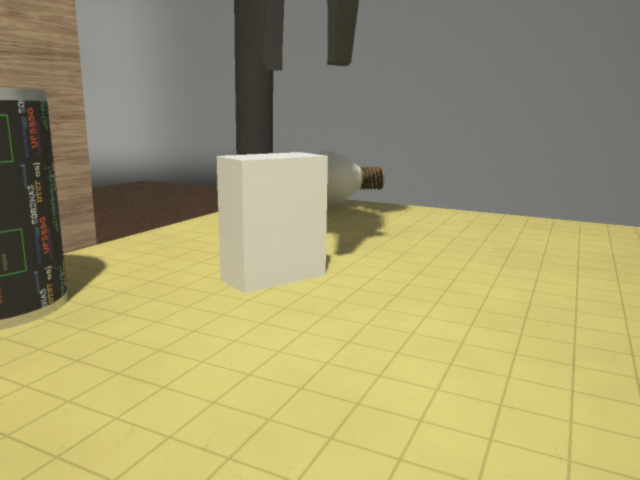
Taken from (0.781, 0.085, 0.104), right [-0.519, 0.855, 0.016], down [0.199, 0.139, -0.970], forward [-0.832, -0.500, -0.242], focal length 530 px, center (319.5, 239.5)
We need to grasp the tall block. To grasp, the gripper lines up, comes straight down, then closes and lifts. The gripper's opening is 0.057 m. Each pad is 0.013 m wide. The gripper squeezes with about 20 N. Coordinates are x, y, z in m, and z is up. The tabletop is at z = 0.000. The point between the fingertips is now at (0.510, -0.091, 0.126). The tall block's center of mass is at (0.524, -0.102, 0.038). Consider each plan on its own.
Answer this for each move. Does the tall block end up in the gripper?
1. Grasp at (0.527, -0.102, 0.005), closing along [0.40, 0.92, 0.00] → Yes
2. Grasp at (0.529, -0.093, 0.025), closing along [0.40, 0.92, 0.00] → Yes
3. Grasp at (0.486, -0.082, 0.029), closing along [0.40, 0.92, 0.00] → No
